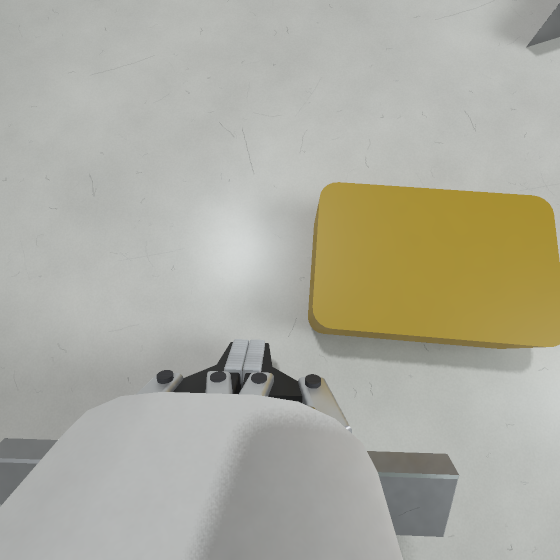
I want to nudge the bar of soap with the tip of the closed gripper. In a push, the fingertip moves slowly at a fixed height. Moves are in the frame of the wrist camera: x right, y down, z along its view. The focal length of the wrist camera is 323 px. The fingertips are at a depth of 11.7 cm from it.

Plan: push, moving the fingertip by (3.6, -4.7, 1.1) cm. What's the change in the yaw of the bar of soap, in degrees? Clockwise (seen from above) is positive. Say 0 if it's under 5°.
24
